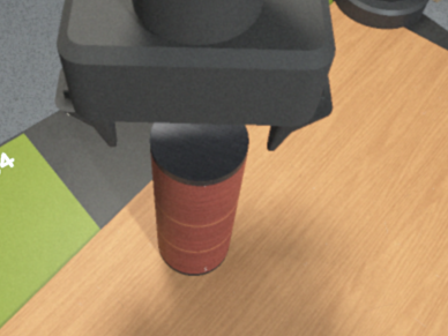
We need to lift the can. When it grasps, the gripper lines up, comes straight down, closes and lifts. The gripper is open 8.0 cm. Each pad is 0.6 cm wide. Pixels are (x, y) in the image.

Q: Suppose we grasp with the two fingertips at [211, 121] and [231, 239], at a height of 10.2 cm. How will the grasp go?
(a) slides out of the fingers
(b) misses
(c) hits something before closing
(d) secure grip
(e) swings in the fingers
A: d
